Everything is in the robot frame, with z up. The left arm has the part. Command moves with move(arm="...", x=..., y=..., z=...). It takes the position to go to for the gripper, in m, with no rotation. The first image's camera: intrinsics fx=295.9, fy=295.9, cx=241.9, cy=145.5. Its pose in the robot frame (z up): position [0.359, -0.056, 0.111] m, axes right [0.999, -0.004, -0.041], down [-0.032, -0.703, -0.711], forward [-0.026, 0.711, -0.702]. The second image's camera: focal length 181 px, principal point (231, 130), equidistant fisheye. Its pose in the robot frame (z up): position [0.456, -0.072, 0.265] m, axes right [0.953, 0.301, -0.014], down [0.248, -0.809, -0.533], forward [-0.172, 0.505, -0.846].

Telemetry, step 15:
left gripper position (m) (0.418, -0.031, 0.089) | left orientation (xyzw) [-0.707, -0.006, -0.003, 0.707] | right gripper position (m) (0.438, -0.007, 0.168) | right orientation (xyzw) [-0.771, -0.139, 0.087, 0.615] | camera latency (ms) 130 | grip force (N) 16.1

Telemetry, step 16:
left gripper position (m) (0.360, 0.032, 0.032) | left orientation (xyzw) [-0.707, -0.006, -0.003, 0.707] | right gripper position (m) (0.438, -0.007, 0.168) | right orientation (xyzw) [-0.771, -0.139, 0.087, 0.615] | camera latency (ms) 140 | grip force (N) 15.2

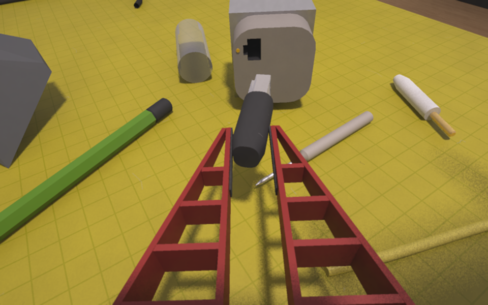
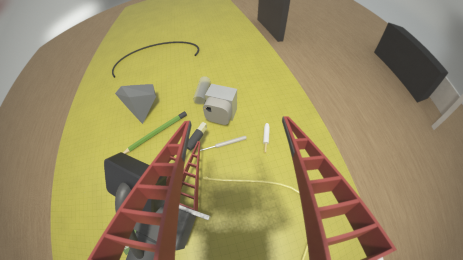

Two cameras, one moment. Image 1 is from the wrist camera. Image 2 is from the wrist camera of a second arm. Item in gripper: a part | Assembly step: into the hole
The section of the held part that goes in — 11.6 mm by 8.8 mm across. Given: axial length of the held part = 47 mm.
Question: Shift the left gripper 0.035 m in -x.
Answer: move(arm="left", x=0.325, y=0.032, z=0.032)
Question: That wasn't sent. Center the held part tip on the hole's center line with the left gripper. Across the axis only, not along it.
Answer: move(arm="left", x=0.356, y=0.032, z=0.036)
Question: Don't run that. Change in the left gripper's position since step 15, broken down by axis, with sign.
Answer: (-0.058, 0.063, -0.057)
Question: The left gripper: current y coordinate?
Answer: 0.032
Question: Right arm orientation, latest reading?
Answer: [-0.771, -0.139, 0.087, 0.615]
